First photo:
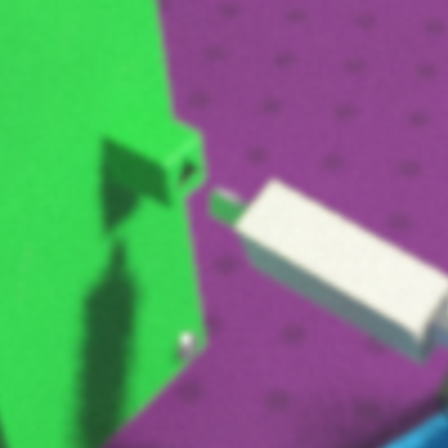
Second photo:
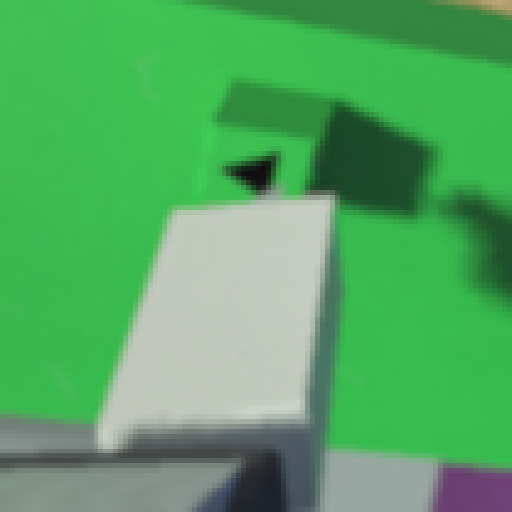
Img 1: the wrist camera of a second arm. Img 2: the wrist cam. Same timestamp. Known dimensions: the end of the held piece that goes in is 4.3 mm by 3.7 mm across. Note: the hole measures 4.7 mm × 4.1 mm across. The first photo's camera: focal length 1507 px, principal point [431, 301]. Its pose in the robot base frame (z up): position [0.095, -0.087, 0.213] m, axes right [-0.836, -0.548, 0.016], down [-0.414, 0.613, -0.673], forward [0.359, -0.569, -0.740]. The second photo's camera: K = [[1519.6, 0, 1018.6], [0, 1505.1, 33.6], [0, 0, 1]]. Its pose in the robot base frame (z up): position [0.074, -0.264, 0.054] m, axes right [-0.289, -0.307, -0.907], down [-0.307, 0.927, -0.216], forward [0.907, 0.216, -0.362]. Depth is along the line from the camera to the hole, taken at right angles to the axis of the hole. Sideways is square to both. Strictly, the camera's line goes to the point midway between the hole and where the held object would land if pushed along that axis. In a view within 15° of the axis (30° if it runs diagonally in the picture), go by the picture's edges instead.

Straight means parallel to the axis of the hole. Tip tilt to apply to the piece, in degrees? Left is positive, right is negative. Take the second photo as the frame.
-4°
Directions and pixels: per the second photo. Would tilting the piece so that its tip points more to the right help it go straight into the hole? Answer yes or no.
yes
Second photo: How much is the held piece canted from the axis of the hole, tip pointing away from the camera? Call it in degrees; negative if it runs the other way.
-1
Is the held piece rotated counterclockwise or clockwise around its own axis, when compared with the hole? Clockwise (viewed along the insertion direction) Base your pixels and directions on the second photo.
counterclockwise
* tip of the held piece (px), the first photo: [215, 197]
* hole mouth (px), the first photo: [186, 172]
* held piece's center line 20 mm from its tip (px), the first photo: [326, 261]
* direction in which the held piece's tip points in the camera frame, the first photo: [-0.82, -0.47, 0.33]
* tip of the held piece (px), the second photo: [271, 205]
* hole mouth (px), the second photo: [256, 174]
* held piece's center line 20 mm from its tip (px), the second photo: [245, 322]
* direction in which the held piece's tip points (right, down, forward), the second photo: [-0.34, -0.34, 0.88]
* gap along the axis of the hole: 5.3 mm
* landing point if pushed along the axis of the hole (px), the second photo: [281, 181]
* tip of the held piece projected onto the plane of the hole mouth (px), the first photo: [187, 183]
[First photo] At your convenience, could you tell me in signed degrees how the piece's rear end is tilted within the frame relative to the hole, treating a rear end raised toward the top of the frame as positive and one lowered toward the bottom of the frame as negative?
-3°
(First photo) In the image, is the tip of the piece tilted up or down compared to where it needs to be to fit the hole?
up
